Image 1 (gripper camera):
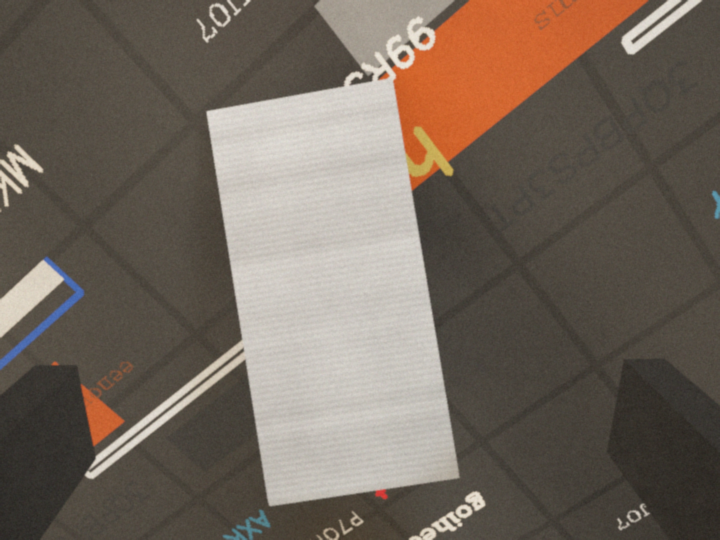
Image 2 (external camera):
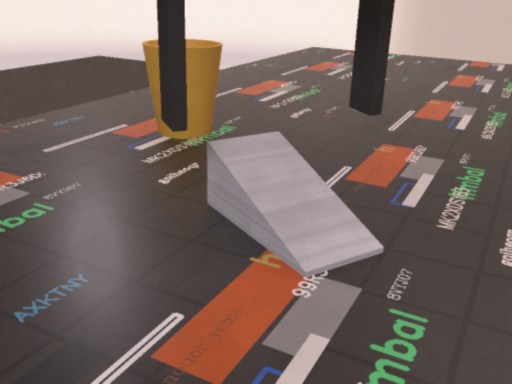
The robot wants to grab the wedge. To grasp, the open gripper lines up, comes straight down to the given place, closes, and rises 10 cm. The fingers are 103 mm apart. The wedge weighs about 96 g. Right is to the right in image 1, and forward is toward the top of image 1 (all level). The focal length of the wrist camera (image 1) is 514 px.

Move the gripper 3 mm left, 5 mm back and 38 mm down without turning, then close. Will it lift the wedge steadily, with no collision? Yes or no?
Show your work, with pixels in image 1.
Open fingertips: (149, 342) and (532, 338)
Their height above the table: 22 mm
Way in: clear.
The fingers overlap it by 10 mm from their tips.
Width at the pads: 53 mm
Once gripped, the pads press on it about 15° from head-on.
Weight: about 96 g
Center of mass: (341, 327), 1 mm horizontally from the middle of where it's gripped
The pads can hold that.
Answer: Yes
